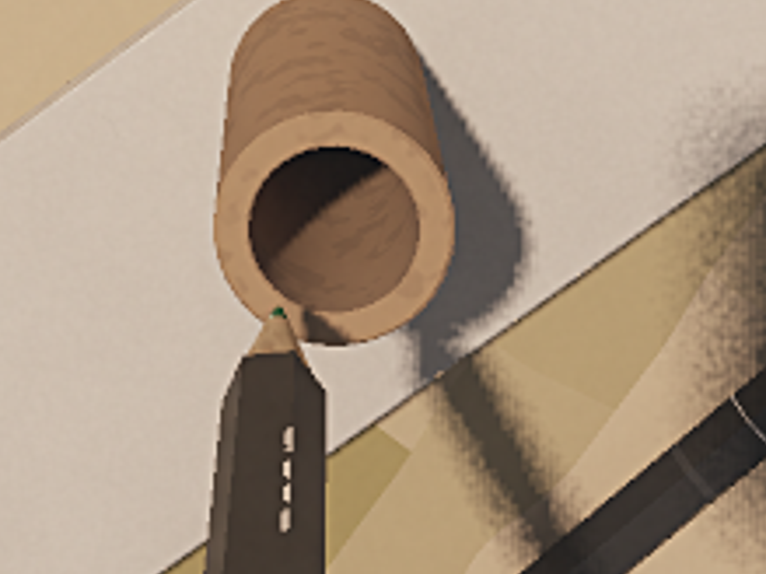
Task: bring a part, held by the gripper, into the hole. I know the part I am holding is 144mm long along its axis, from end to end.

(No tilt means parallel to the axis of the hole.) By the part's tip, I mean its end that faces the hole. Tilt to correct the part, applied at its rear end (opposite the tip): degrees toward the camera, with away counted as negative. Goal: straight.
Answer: 2°
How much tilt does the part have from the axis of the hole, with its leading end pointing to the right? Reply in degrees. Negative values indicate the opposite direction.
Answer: 1
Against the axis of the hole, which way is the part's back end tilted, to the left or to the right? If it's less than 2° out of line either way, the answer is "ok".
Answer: ok
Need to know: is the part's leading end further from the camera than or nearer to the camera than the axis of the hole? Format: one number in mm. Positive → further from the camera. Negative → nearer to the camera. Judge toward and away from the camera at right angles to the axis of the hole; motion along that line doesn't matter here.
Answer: 3
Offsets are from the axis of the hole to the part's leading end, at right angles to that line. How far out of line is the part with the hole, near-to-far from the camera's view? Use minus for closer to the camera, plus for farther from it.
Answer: +3 mm
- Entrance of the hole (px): (334, 230)
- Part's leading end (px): (278, 310)
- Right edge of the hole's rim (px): (419, 229)
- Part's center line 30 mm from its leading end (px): (268, 488)
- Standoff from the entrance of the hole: 9 mm
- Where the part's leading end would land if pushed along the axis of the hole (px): (279, 270)
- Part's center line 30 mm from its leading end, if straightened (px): (275, 472)
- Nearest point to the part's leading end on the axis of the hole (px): (336, 269)
